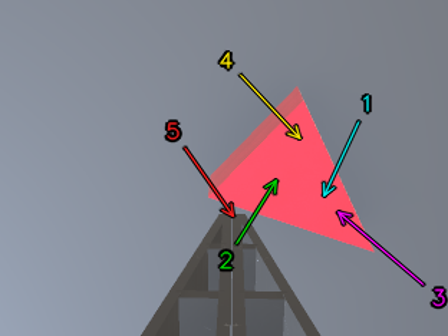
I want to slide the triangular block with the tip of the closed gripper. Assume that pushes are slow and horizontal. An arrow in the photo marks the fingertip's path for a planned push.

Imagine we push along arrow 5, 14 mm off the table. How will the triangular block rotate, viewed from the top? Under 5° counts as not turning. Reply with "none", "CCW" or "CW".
CCW
